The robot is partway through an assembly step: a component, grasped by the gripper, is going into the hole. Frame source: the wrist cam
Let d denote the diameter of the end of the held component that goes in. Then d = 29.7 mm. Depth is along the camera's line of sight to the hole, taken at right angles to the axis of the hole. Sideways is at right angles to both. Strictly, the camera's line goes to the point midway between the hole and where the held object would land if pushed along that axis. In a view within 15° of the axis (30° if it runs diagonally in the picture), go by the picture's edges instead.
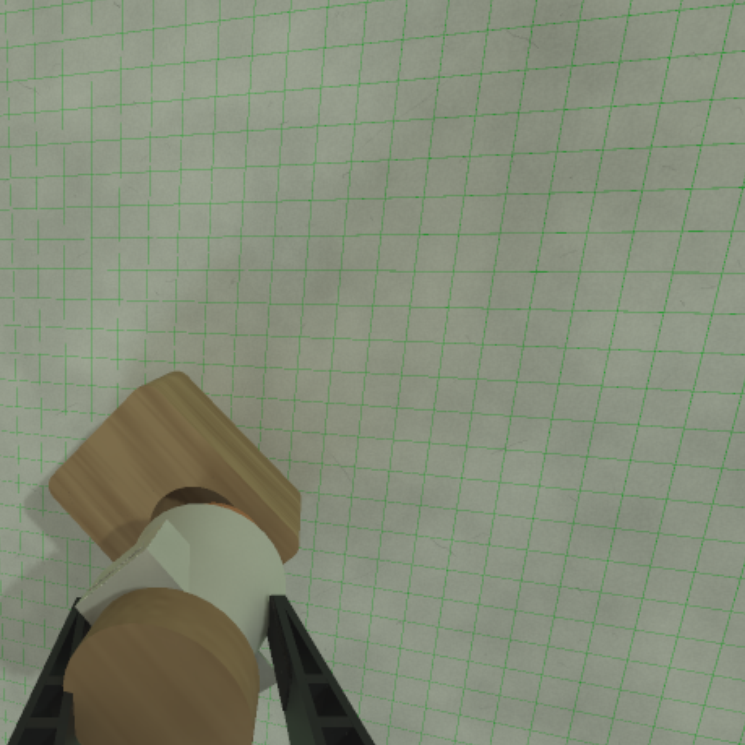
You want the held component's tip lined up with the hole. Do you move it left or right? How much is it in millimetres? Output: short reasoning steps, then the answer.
Leading end at (217, 547), hole at (196, 533)
Gap along the axis ≈ 9.2 mm
Pushed straight in, it lands at (222, 535)
Its miss has a component of 24.2 px right
Scale that way ≈ 3.17 px/mm
Offset = 24.2 / 3.17 = 7.6 mm
So: 7.6 mm left
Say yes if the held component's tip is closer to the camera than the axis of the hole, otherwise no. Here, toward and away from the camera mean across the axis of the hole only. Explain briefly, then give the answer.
Leading end at (217, 547), hole at (196, 533)
Gap along the axis ≈ 9.2 mm
Pushed straight in, it lands at (222, 535)
Its miss has a component of 9.6 px closer to the camera
Scale that way ≈ 2.83 px/mm
Offset = 9.6 / 2.83 = 3.4 mm
So: Yes
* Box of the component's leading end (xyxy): [172, 503, 264, 590]
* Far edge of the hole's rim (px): (179, 573)
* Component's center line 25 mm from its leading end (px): (201, 588)
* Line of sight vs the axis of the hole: 26°
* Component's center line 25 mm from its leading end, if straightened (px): (201, 588)
